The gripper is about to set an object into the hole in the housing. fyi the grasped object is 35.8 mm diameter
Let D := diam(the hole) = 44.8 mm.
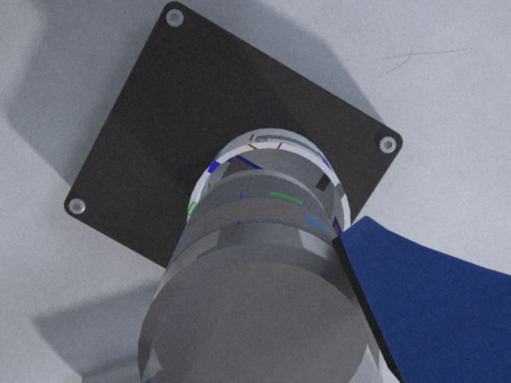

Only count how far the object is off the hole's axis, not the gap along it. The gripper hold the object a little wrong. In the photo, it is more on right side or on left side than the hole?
Left side
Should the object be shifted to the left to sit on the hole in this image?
No
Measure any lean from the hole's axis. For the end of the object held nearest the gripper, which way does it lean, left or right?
right
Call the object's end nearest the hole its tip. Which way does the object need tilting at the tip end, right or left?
Right
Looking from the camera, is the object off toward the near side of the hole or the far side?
Near side
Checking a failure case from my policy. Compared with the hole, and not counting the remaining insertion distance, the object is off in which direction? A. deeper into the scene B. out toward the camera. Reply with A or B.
B
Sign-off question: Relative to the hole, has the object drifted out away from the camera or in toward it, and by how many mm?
In toward the camera, 2.5 mm
